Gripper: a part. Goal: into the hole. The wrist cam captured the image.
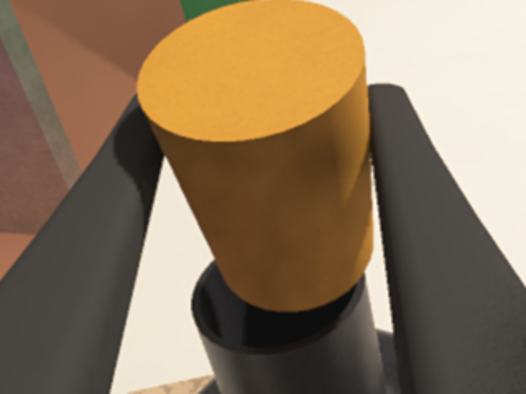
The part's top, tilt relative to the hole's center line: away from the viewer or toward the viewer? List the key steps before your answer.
If it were straight, the part would be seen about 51° from end-on
It's seen about 40° from end-on
Its top leans 51 - 40 = 11° toward the viewer, so its leading end points away from the viewer
Answer: Toward

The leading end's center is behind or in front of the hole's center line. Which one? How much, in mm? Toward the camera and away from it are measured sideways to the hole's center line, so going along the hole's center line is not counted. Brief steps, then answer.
Leading end at (295,243), hole at (277,284)
Gap along the axis ≈ 10.3 mm
Pushed straight in, it lands at (306,289)
Its miss has a component of 11.9 px toward the viewer
Scale that way ≈ 3.89 px/mm
Offset = 11.9 / 3.89 = 3.1 mm
Answer: 3.1 mm in front
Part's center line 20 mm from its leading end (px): (274,158)
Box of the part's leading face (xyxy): [218, 186, 373, 310]
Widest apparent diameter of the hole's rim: 162 px
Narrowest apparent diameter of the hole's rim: 109 px
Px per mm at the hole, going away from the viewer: 3.8
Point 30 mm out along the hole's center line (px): (238,143)
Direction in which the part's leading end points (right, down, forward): [0.16, 0.71, 0.68]
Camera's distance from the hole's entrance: 12.6 cm
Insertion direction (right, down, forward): [0.19, 0.83, 0.52]
